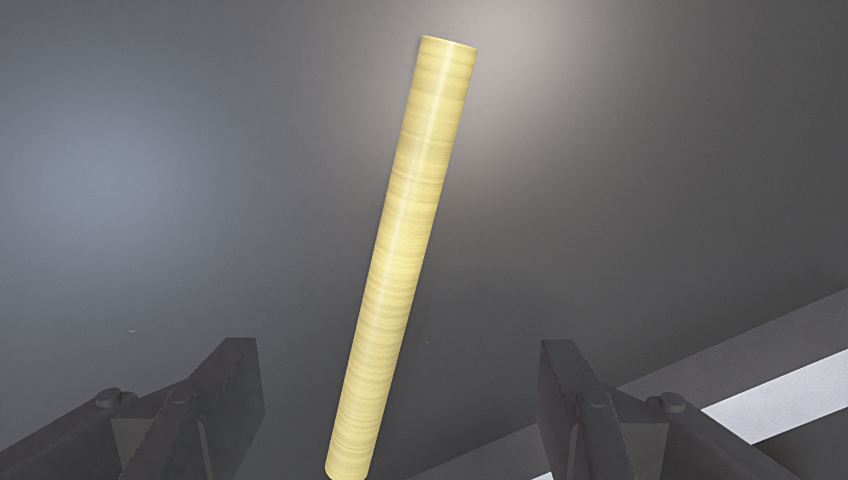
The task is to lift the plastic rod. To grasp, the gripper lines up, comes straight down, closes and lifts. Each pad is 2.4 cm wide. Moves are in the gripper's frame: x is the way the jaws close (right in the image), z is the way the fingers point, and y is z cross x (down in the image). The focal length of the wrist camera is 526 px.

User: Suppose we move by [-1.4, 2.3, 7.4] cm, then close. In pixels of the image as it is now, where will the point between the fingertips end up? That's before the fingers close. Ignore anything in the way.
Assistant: [378, 322]

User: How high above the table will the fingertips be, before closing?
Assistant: 0.8 cm

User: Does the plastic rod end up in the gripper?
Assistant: Yes.
